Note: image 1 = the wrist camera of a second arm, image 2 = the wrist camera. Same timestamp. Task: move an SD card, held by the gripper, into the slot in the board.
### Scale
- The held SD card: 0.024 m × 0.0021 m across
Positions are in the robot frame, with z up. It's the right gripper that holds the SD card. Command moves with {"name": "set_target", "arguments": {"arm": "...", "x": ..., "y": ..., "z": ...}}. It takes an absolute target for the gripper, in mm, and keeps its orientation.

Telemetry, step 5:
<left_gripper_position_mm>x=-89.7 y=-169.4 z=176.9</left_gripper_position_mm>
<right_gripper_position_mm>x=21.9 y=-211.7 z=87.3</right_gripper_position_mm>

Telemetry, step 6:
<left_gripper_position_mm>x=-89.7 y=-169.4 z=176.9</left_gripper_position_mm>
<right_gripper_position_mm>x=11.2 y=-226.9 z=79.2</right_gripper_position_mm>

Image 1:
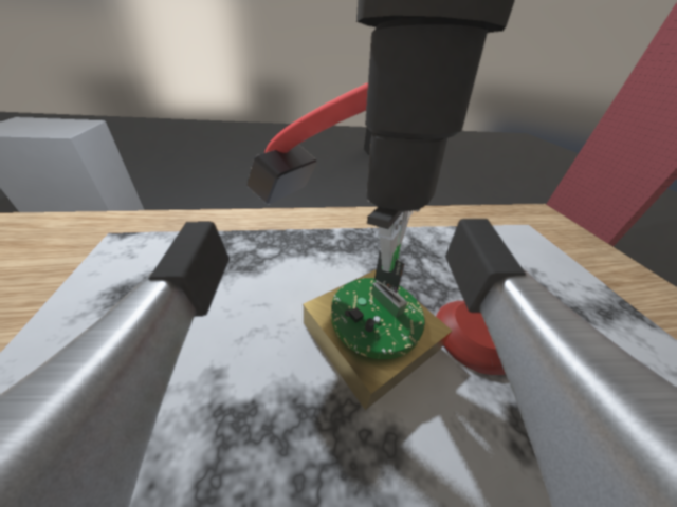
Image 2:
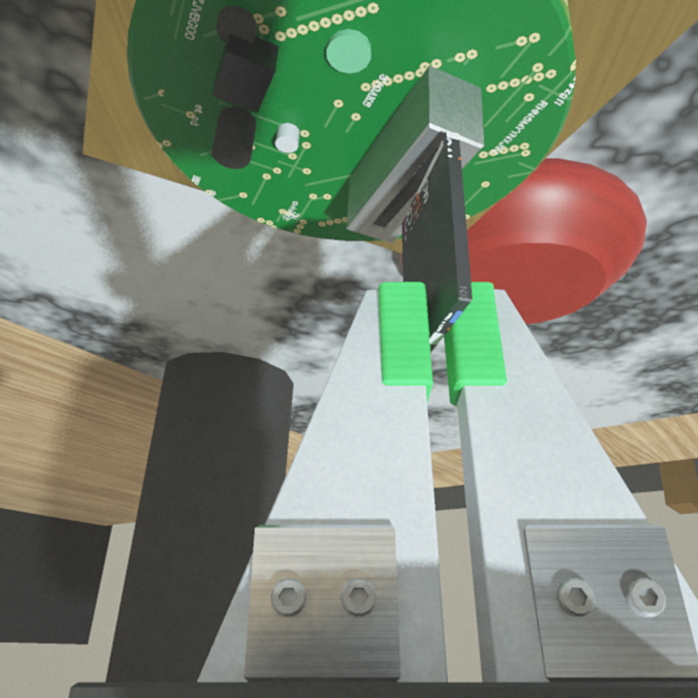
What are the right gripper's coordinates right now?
x=11.2 y=-226.9 z=79.2
